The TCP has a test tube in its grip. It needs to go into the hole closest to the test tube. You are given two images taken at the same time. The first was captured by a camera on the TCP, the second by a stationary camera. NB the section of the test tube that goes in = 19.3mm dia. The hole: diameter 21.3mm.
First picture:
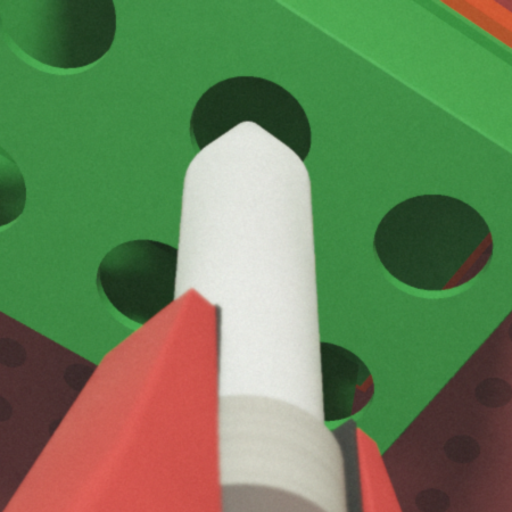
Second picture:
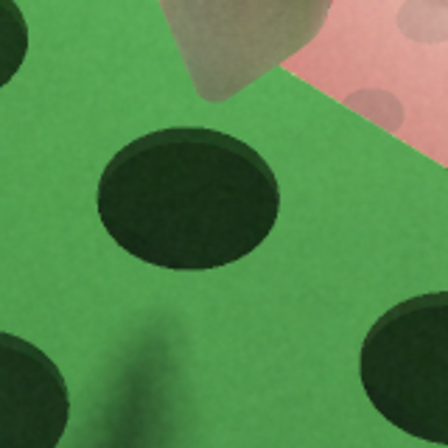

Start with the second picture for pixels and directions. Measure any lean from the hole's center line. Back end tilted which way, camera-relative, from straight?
Toward the camera.

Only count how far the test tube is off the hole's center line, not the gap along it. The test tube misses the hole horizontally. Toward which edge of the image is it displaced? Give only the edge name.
right

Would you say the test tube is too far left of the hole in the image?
No

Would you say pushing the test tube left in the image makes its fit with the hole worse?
No

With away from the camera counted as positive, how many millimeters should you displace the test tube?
-5.9 mm

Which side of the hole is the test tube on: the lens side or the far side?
the far side

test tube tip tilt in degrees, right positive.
-9
